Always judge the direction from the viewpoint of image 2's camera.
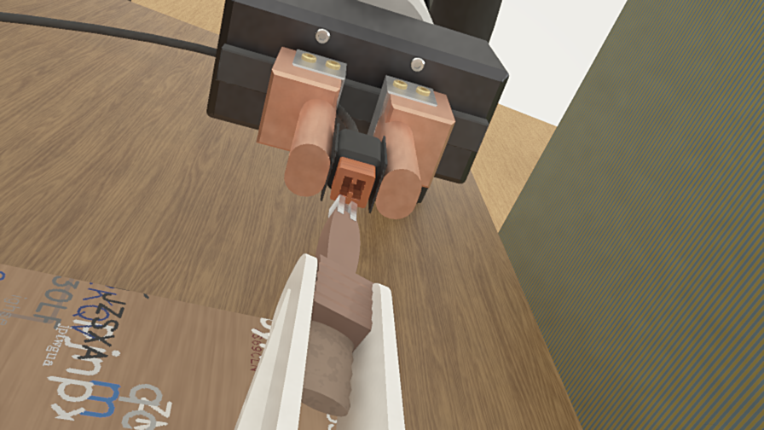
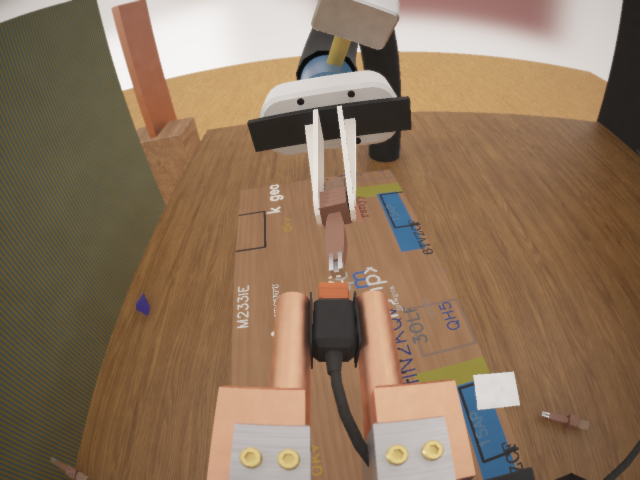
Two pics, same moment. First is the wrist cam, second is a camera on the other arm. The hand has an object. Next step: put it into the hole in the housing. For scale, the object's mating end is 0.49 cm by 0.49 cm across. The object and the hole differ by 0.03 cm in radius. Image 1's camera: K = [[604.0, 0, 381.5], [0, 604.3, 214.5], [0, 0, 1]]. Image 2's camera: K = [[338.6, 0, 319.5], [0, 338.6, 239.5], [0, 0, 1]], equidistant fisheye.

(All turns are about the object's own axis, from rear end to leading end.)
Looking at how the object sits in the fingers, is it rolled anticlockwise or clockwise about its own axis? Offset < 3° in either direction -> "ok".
anticlockwise
